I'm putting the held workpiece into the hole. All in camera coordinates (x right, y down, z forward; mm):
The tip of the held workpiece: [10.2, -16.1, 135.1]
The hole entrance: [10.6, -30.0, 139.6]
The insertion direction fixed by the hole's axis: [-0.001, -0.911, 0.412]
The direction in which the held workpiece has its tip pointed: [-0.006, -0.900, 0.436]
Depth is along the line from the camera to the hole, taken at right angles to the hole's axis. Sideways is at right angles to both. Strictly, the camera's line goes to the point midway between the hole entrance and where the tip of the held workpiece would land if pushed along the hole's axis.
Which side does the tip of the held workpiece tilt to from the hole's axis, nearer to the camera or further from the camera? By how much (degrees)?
further, 1.5°
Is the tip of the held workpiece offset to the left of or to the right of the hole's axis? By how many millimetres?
left, 0.6 mm
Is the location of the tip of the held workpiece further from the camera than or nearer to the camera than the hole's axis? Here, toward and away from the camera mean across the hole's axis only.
further
